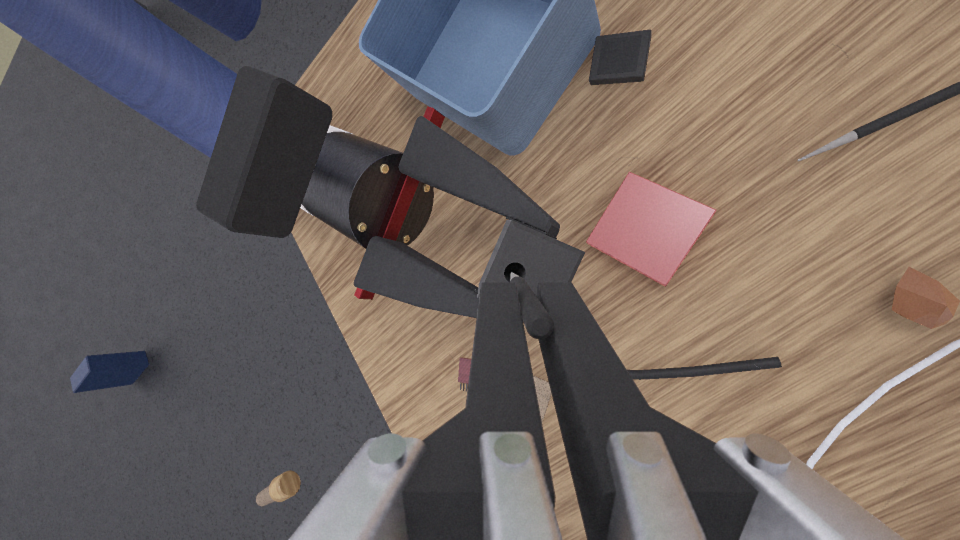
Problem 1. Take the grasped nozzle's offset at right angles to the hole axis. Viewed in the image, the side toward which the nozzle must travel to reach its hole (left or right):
Right
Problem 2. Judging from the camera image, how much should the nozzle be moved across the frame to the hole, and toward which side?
1.4 mm toward the right
